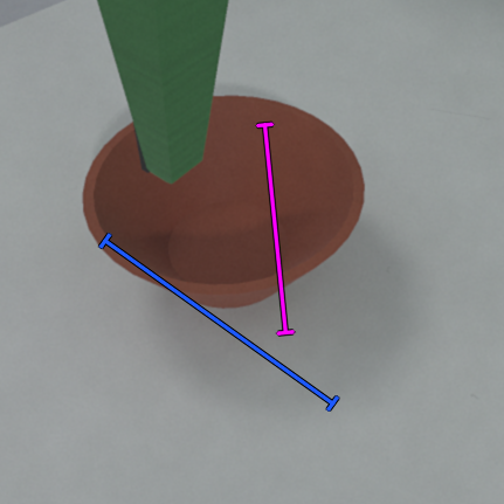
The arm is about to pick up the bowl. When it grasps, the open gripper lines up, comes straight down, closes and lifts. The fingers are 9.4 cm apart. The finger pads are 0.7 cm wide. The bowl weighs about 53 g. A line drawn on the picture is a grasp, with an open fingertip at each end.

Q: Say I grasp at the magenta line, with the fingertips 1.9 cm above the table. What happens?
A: It's held firmly, and lifts cleanly.
